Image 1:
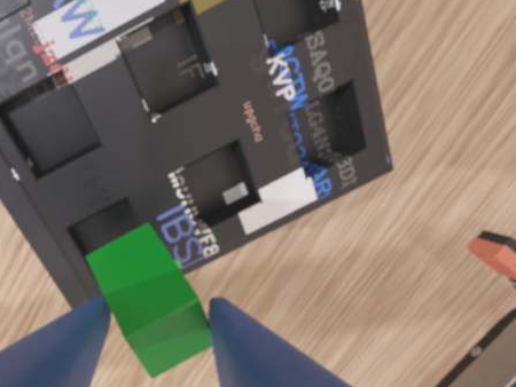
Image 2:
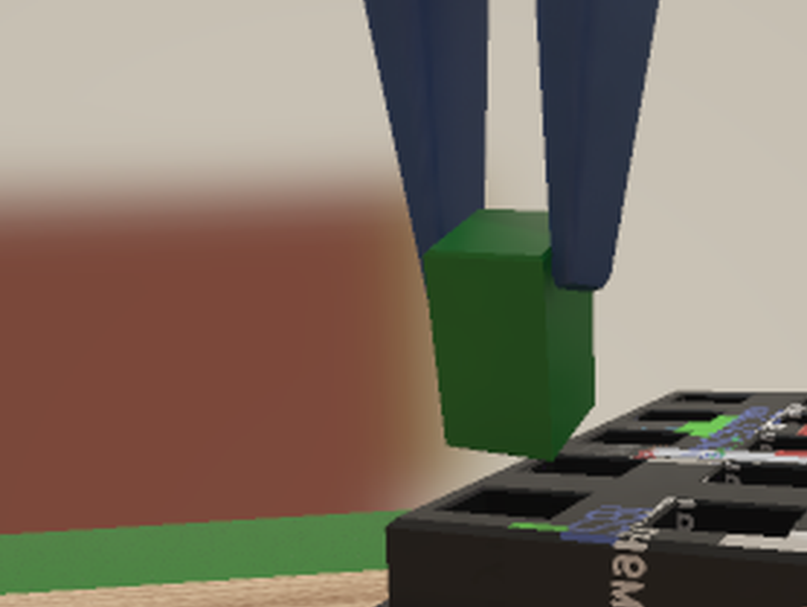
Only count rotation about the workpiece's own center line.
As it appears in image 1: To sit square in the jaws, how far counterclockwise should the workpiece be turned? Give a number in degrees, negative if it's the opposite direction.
-18
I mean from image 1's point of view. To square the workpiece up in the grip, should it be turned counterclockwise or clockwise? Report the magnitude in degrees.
18° clockwise
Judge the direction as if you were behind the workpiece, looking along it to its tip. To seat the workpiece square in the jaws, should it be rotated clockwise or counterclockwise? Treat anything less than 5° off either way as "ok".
Clockwise
